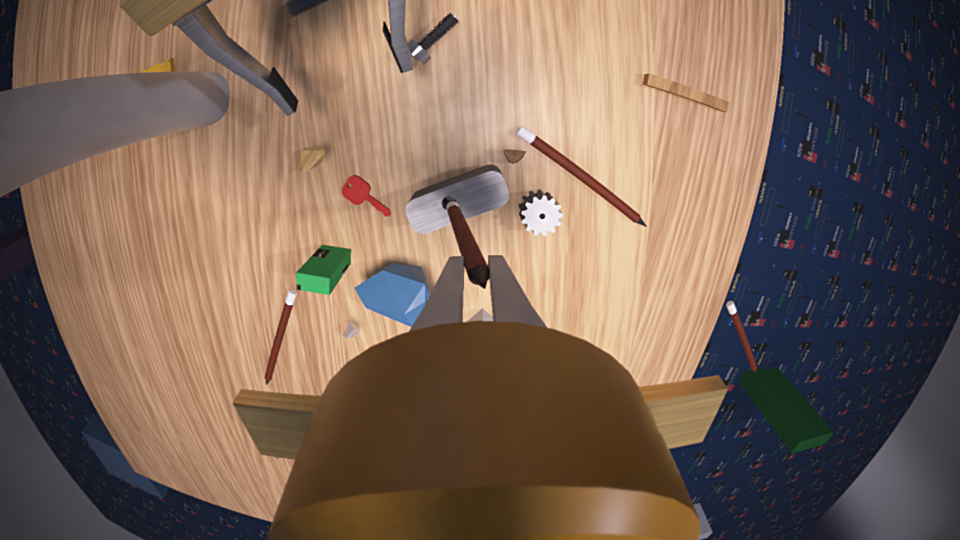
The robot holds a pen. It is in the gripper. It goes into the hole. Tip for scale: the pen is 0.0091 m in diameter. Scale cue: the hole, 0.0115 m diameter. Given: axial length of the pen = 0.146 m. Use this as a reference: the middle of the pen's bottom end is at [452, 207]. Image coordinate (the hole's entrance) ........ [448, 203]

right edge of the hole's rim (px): [456, 203]
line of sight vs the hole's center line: 15°
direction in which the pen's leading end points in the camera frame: [-0.15, -0.35, 0.93]
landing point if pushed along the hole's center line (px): [453, 201]
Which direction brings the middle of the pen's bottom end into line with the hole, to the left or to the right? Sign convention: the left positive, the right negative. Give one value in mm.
3.6
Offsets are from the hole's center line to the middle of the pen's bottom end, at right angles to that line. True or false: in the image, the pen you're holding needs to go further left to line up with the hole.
True
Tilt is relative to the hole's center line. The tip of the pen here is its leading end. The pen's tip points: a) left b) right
a
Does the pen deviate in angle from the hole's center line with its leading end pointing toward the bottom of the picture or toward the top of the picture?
down
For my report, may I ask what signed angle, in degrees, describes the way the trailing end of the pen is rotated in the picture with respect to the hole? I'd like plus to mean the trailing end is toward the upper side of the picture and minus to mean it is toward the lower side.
+4°
